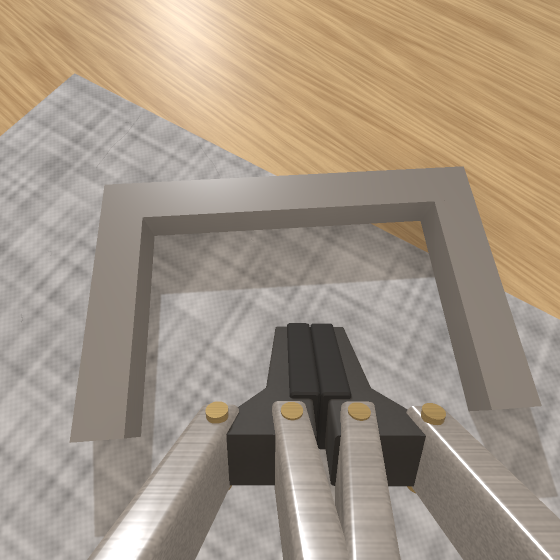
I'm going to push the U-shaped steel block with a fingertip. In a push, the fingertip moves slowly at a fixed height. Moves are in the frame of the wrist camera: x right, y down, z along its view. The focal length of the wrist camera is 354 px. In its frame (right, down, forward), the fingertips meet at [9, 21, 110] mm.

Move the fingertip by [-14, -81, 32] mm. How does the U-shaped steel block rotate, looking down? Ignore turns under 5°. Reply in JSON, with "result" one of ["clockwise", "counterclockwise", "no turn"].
{"result": "no turn"}

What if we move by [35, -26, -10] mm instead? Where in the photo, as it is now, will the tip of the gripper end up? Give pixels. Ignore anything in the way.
[434, 261]

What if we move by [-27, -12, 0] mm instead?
[223, 309]
